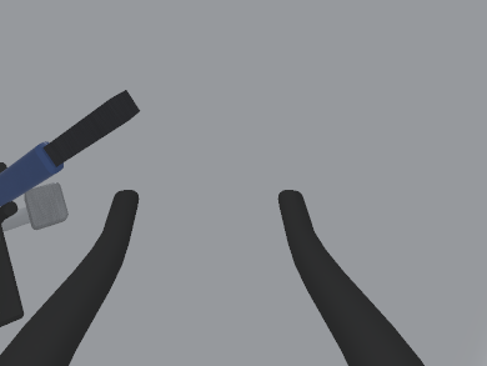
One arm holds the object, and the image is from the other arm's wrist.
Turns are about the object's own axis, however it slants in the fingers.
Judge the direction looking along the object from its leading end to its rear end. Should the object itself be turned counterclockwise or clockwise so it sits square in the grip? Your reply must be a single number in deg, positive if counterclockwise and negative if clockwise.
-20
